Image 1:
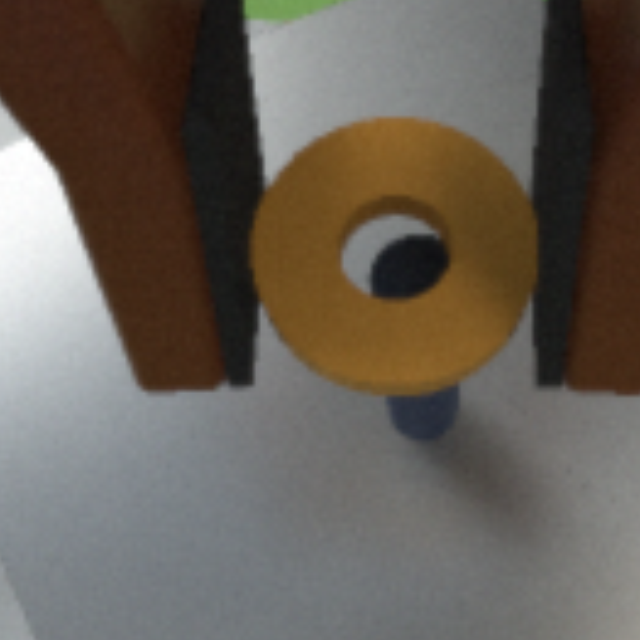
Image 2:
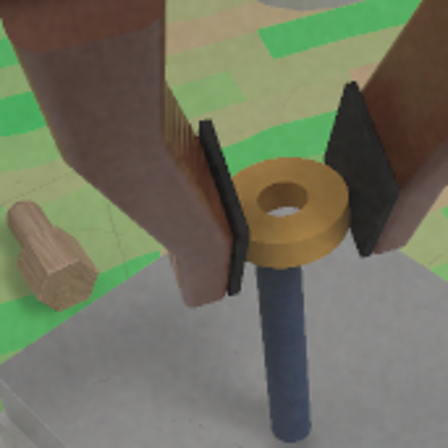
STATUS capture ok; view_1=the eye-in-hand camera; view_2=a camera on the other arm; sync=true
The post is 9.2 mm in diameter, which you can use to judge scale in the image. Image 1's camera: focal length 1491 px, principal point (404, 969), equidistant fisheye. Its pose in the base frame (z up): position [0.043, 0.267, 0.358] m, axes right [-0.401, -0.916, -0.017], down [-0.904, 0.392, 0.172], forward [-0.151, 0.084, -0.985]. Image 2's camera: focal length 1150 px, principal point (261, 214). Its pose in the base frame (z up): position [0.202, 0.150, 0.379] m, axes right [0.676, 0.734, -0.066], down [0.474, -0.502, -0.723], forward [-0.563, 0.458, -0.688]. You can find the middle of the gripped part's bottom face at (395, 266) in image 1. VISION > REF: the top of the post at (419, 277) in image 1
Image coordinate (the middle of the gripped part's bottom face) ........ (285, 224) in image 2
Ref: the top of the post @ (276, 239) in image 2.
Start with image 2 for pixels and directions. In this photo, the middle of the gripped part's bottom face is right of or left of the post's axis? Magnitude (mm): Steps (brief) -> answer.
Leading end at (285, 224), post at (276, 239)
Gap along the axis ≈ 3.4 mm
Pushed straight on, it lands at (286, 236)
Its miss has a component of 10.7 px right
Scale that way ≈ 5.17 px/mm
Offset = 10.7 / 5.17 = 2.1 mm
Final answer: 2.1 mm right
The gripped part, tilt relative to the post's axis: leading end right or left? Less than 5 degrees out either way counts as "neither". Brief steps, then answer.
Leading end at (285, 224)
10 mm back along its center line: (280, 184)
If it were straight, that would be at (283, 185)
The difference has a component of 2.1 px left
At about 5.39 px/mm, that's 2.1 / 5.39 = 0.4 mm
Its rear end leans asin(0.4 / 10) = 2° that way, so its leading end points right
Final answer: neither
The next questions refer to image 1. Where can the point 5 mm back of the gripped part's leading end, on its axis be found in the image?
(395, 251)
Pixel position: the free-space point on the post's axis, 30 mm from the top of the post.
(416, 162)
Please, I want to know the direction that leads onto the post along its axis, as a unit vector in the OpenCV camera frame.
[0.02, -0.17, 0.99]
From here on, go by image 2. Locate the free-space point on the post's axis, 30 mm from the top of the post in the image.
(266, 118)
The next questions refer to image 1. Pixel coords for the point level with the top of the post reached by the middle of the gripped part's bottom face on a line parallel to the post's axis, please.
(396, 276)
